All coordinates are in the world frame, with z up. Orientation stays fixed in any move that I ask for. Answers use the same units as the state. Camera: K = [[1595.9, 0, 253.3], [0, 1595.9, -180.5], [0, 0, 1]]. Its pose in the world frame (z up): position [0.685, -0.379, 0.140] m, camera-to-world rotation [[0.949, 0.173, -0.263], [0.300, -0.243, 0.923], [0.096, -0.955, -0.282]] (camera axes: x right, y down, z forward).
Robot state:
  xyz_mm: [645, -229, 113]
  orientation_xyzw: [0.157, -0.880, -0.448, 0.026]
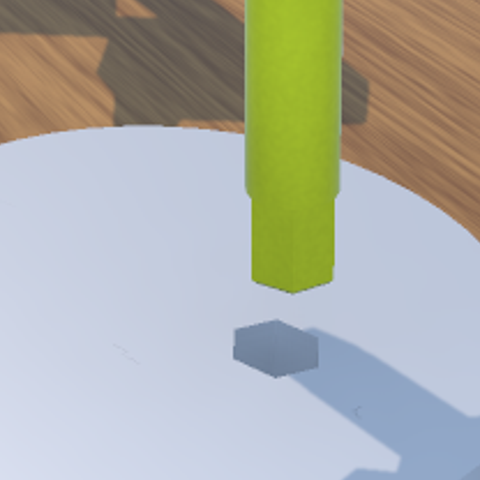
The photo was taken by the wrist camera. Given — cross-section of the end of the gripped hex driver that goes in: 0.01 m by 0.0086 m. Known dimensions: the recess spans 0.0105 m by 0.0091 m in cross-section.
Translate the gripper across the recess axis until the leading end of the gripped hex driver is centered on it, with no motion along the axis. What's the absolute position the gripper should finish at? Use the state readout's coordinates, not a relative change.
[645, -231, 113]
